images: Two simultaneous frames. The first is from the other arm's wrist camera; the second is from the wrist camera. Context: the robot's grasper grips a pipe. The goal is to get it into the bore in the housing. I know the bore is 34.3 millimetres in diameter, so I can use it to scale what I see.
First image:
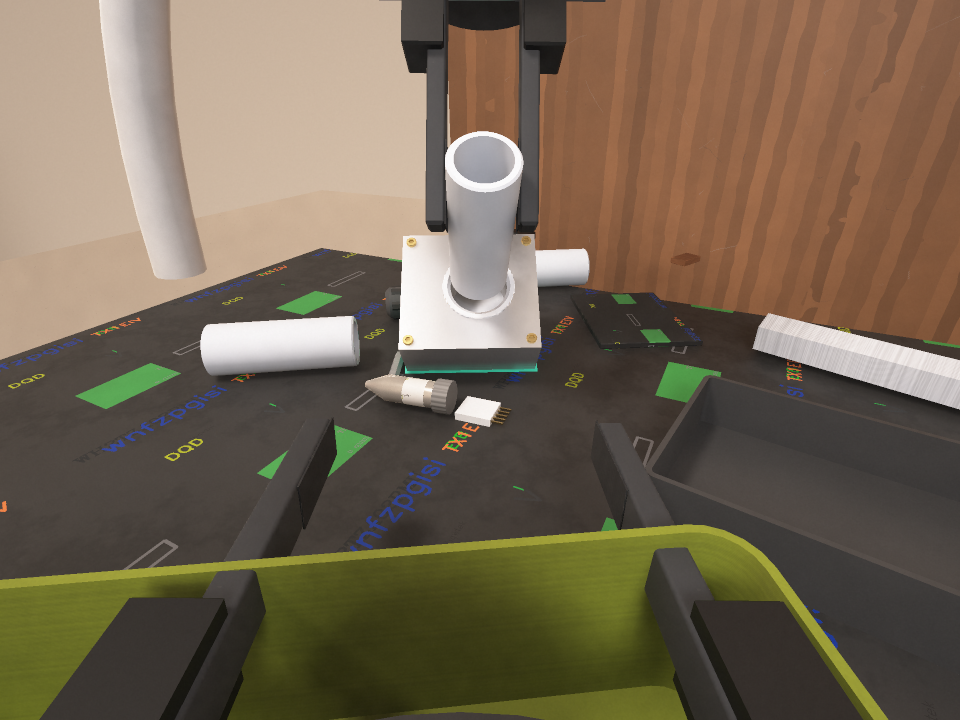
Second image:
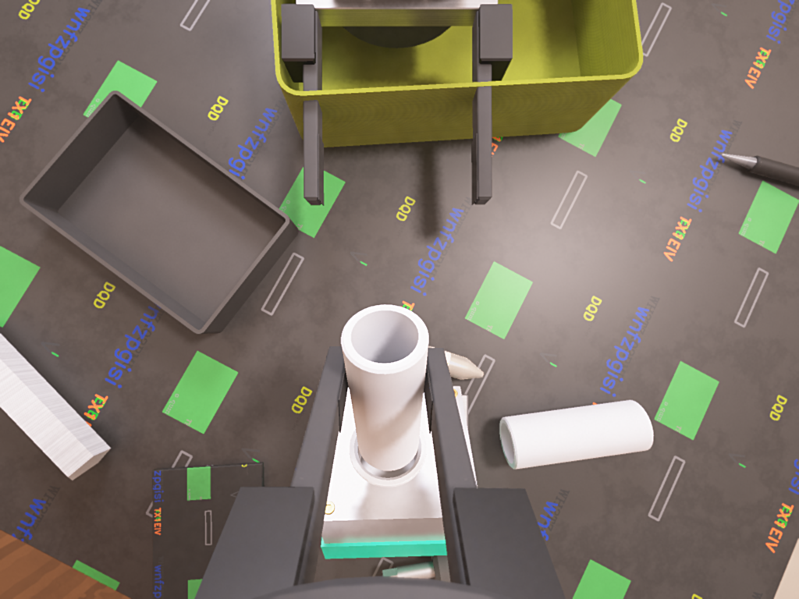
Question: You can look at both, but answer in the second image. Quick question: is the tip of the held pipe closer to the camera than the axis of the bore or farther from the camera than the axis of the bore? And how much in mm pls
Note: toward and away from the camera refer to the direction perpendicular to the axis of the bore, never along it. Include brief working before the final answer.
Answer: The second image: tip at (388, 439), bore at (388, 445)
The first image: tip at (478, 275), bore at (478, 285)
Let g be the gap along the axis, d the offset away from the second image's camera, and s the offset to the right in the second image
s ≈ 0.1 mm
In the second image it looks 3.1 mm out along the axis: 0.44 g + 0.9 d = 3.1
In the first image it looks 5.8 mm out along the axis: 0.48 g - 0.88 d + 0.03 s = 5.8
Solving: g = 9.7 mm, d = -1.3 mm
Answer: closer, 1.3 mm
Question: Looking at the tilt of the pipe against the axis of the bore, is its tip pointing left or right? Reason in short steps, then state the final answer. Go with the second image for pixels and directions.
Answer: Tip at (388, 439)
50 mm back along its center line: (386, 391)
If it were straight, that would be at (389, 387)
The difference has a component of 3.0 px left
At about 2.19 px/mm, that's 3.0 / 2.19 = 1.4 mm
Its rear end leans asin(1.4 / 50) = 2° that way, so its tip points right
Answer: right
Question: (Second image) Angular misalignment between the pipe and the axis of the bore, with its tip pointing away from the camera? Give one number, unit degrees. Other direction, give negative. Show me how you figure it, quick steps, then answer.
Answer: If it were straight, the pipe would be seen about 27° from end-on
It's seen about 24° from end-on
Its rear end leans 27 - 24 = 3° closer to the camera, so its tip points farther from the camera
Answer: 3
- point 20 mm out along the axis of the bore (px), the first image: (478, 268)
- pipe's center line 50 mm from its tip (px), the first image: (481, 221)
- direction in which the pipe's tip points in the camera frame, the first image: [-0.03, 0.38, 0.92]
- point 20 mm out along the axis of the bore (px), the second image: (388, 428)
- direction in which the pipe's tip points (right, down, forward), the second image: [0.00, 0.69, 0.72]
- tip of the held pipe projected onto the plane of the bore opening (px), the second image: (388, 447)
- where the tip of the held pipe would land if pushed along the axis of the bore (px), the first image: (478, 283)
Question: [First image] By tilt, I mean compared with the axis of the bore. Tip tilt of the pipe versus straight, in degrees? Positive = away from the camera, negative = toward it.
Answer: -2°
